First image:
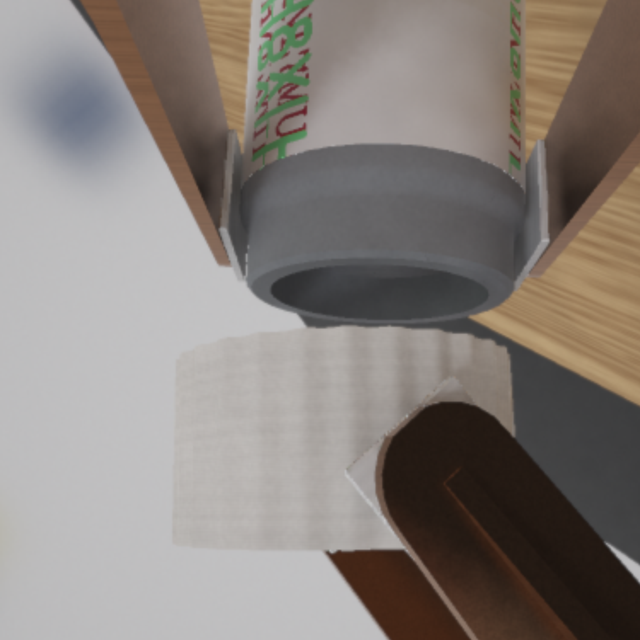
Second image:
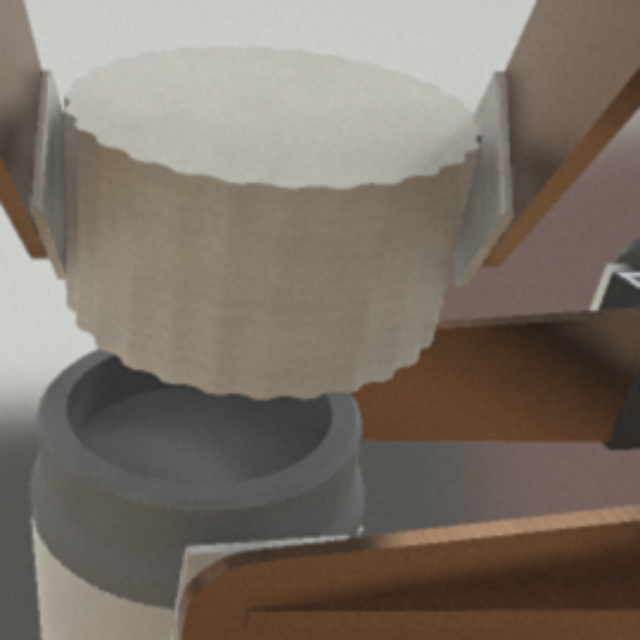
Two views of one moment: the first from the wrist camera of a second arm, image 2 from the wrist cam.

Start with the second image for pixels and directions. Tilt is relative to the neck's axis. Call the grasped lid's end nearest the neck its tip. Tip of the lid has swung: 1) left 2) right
1
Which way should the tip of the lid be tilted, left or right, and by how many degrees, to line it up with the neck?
Right, 3 degrees
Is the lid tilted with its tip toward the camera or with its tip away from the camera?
It's tilted 3° with its tip away from the camera.
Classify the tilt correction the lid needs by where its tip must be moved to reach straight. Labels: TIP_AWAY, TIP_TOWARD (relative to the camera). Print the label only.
TIP_TOWARD
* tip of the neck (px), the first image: (378, 296)
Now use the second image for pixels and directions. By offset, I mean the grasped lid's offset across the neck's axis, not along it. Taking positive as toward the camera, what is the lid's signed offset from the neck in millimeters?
-8.0 mm
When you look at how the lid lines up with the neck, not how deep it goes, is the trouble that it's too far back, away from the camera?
Yes
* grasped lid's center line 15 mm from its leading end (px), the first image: (344, 460)
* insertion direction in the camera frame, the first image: [0.04, -0.99, 0.15]
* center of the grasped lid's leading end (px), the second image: (249, 293)
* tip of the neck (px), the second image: (198, 404)
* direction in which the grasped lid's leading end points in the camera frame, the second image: [-0.04, 0.81, 0.58]
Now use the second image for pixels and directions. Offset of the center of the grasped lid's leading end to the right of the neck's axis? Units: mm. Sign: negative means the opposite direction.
+6.3
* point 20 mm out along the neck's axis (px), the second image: (202, 273)
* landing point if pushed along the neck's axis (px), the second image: (244, 376)
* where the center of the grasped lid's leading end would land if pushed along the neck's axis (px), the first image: (345, 281)
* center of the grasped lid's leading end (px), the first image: (342, 364)
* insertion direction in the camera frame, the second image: [0.00, 0.84, 0.54]
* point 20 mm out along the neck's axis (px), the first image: (374, 412)
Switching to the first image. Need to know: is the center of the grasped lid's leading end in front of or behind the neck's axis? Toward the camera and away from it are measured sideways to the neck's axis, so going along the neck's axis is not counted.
in front
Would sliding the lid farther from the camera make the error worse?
No
